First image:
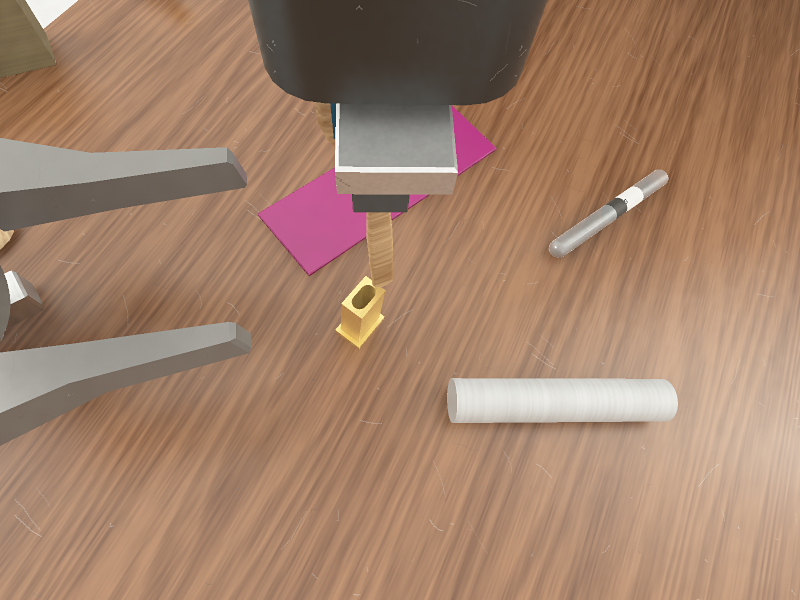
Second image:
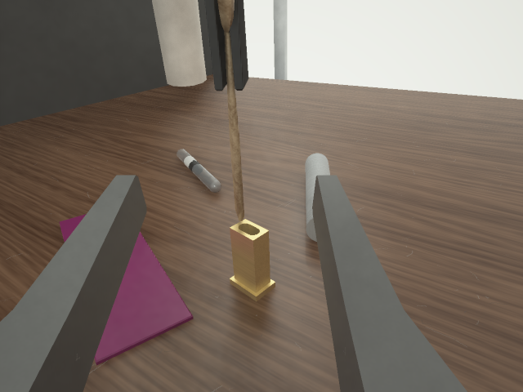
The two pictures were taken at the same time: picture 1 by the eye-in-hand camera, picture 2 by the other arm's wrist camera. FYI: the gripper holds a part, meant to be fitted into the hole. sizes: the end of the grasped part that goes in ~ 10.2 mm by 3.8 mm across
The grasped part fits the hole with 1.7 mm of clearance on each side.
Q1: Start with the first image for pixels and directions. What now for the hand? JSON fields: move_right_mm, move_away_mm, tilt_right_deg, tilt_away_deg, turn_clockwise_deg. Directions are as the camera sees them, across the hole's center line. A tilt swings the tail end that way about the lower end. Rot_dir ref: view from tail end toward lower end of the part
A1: {"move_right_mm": -7.6, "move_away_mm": -7.5, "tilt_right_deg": 6, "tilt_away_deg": 3, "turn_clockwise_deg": -31}

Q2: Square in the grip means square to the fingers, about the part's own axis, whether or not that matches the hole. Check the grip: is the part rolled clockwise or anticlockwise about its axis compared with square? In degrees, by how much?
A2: Anticlockwise, 20 deg

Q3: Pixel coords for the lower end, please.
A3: [382, 284]

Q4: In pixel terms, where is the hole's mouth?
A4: [363, 296]

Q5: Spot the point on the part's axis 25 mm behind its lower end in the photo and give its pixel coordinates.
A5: [381, 261]

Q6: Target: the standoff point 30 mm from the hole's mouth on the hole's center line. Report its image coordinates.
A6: [367, 268]

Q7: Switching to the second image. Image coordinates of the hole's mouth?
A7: [249, 229]

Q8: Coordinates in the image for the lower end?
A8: [240, 218]

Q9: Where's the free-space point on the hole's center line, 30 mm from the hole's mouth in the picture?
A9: [245, 178]

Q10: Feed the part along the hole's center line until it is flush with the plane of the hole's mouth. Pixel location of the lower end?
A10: [240, 220]

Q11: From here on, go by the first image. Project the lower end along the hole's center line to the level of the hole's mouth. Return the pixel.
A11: [382, 285]

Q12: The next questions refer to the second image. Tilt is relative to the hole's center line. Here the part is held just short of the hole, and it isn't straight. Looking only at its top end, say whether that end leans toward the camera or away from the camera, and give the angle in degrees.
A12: Toward the camera, 7°

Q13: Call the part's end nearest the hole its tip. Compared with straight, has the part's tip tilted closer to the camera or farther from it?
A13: Farther from the camera.
